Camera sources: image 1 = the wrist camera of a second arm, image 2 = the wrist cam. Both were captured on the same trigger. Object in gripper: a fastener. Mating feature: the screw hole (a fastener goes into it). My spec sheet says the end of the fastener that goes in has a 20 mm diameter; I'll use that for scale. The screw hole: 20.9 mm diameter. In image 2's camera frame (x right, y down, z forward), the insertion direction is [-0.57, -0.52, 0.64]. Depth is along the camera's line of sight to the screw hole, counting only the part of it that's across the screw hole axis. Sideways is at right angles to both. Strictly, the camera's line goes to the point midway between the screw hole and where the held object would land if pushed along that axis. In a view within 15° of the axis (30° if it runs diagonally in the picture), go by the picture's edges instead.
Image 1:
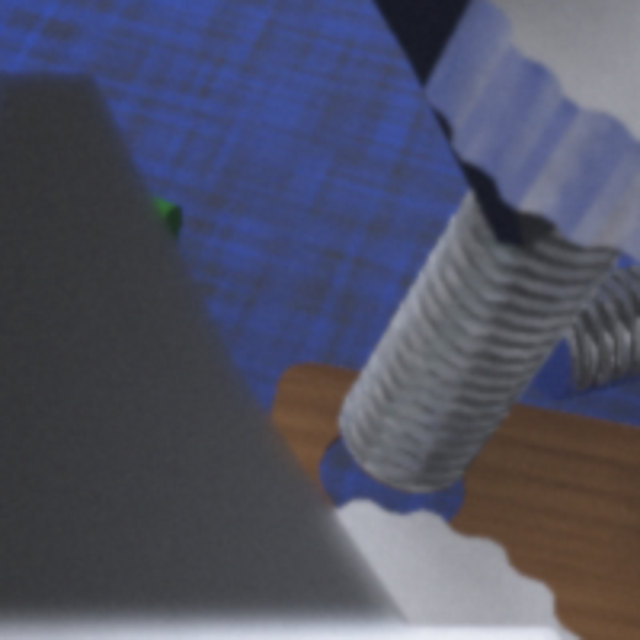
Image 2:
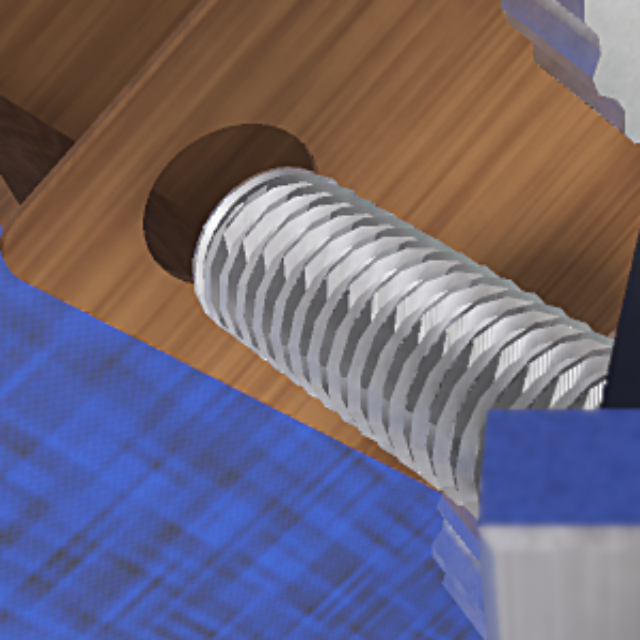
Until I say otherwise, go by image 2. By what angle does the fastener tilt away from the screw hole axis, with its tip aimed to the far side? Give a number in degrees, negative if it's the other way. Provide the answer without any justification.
2
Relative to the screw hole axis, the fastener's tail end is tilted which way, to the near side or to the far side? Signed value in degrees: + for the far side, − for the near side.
-2
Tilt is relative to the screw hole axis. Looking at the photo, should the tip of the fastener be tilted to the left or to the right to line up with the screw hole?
To the right.
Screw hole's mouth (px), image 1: [392, 477]
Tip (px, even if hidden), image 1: [403, 438]
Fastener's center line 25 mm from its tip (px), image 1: [473, 332]
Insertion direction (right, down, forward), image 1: [0.01, 0.63, 0.77]
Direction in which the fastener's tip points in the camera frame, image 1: [-0.17, 0.57, 0.80]
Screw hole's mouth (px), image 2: [234, 206]
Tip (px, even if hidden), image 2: [269, 249]
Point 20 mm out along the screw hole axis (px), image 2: [313, 303]
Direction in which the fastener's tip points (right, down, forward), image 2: [-0.70, -0.37, 0.61]
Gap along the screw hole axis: 9.2 mm
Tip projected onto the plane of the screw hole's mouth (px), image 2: [235, 206]
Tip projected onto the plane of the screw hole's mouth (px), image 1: [392, 477]
